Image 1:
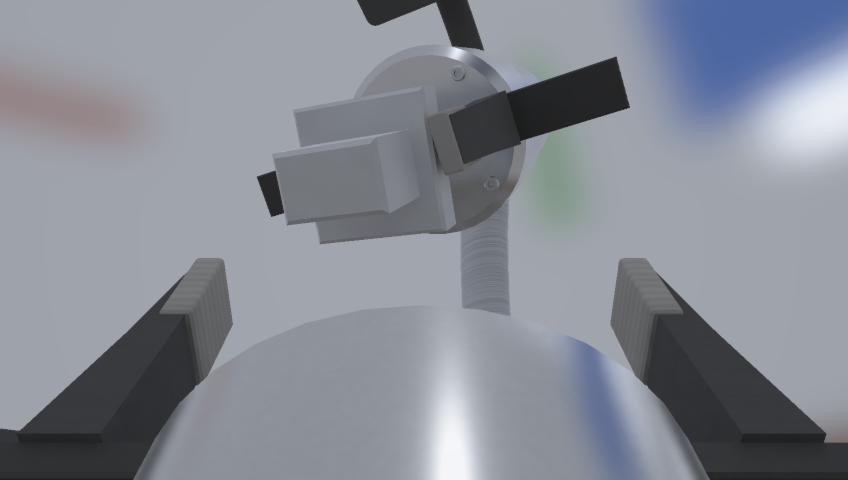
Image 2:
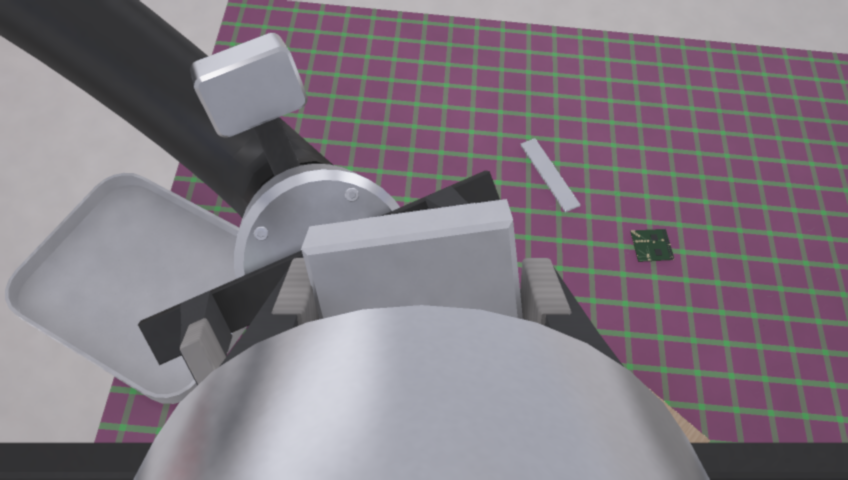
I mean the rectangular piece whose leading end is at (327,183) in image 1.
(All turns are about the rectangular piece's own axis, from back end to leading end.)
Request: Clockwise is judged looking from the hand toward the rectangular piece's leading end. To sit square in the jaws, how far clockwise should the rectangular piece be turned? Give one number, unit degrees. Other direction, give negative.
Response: 9
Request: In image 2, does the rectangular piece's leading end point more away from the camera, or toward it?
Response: Away
